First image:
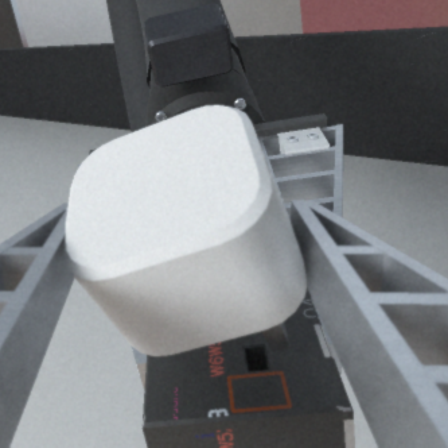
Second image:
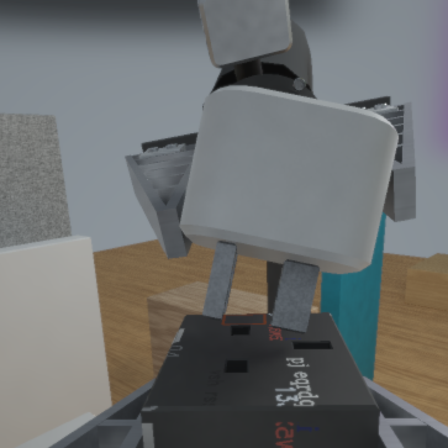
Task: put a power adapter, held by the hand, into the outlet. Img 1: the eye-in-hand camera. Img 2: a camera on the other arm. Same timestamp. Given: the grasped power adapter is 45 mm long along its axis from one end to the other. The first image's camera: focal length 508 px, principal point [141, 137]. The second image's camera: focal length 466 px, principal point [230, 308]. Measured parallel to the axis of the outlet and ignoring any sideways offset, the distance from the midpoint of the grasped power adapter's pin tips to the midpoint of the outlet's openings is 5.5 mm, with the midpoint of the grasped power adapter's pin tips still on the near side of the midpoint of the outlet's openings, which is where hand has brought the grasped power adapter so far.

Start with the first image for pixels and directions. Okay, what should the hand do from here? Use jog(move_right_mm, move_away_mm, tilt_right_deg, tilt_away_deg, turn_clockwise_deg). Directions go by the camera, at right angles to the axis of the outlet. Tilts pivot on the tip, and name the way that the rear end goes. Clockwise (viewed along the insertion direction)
jog(-5.4, 0.2, 13, 14, 0)
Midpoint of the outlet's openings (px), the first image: [210, 326]
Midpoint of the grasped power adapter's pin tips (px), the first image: [229, 306]
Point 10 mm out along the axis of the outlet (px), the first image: [204, 293]
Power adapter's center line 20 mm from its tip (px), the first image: [200, 256]
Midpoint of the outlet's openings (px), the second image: [279, 345]
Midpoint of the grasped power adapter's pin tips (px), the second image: [255, 323]
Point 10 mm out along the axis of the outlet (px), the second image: [279, 304]
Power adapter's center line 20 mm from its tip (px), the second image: [273, 238]
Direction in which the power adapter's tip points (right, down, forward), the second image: [-0.20, 0.98, 0.05]
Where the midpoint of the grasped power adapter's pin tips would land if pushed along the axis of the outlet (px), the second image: [256, 345]
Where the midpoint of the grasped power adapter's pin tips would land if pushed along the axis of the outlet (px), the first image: [232, 324]
